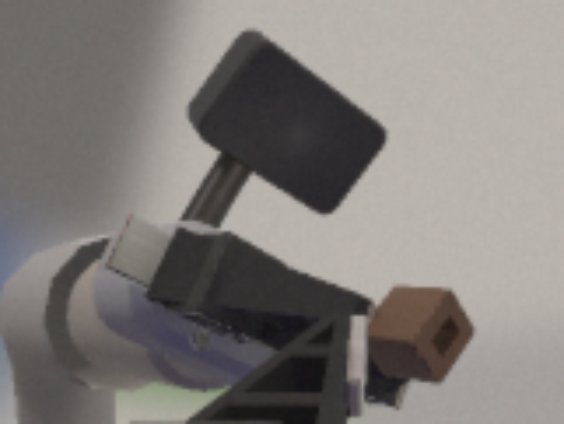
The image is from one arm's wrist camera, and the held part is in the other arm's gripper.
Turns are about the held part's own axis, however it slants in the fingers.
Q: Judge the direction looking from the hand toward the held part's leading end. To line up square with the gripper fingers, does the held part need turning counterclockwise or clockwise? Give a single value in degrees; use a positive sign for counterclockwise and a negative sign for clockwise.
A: -22
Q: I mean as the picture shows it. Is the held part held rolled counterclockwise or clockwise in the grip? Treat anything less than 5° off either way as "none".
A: clockwise
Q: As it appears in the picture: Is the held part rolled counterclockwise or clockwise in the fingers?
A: clockwise
